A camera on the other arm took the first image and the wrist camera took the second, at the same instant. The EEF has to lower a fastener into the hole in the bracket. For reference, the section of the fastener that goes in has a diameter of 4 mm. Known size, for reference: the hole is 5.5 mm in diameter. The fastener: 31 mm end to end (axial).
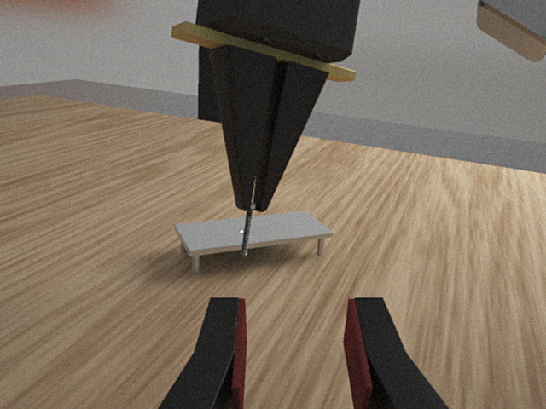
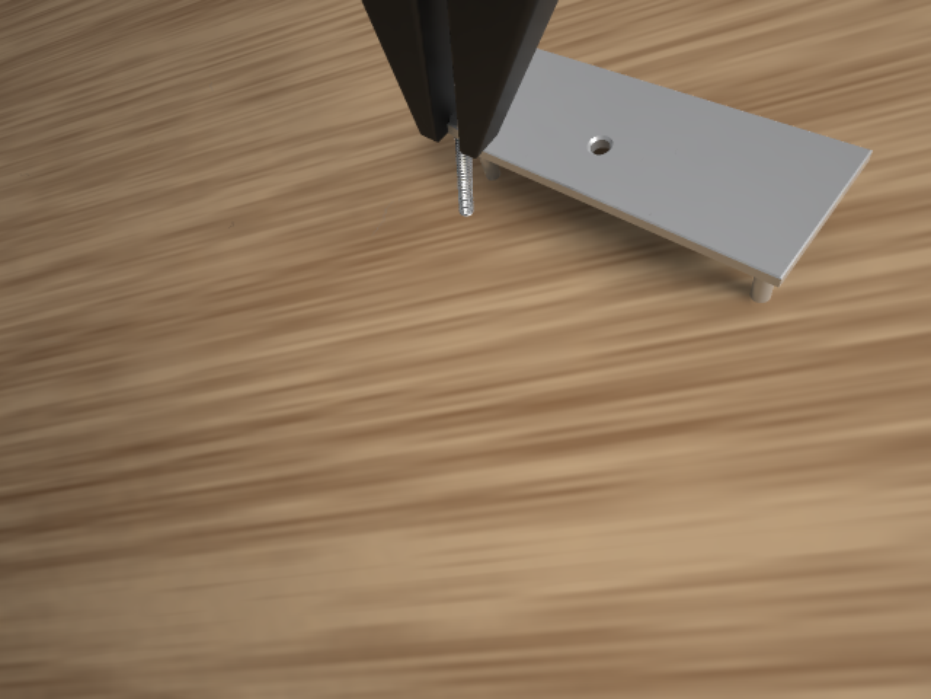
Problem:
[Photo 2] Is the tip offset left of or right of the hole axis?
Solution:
Left

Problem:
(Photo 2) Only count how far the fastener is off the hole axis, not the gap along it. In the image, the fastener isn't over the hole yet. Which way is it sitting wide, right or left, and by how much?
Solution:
Left, 39.7 mm
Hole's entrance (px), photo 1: [245, 232]
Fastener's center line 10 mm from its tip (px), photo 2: [465, 184]

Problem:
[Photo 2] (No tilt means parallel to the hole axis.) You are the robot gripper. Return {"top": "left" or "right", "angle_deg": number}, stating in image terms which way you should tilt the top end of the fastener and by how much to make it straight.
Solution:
{"top": "left", "angle_deg": 15}

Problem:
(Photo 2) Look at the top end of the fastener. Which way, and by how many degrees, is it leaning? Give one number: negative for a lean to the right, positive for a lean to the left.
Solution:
-15°

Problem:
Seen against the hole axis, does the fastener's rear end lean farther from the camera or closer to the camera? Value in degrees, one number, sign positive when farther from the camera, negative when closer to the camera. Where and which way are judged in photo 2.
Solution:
0
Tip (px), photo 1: [243, 253]
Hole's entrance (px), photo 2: [599, 145]
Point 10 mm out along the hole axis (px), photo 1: [246, 218]
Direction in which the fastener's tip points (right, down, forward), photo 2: [0.03, 0.50, 0.87]
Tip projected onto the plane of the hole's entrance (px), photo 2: [471, 223]
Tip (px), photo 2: [466, 211]
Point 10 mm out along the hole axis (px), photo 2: [596, 117]
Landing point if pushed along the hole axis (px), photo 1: [243, 261]
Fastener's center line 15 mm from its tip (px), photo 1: [247, 229]

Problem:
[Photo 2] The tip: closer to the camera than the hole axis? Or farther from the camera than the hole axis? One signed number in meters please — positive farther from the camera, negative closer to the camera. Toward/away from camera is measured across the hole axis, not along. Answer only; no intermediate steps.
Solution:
-0.0127

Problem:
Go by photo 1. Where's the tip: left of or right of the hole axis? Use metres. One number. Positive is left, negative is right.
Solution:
0.0004

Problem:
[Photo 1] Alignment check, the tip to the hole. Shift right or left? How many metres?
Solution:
0.0004 m right
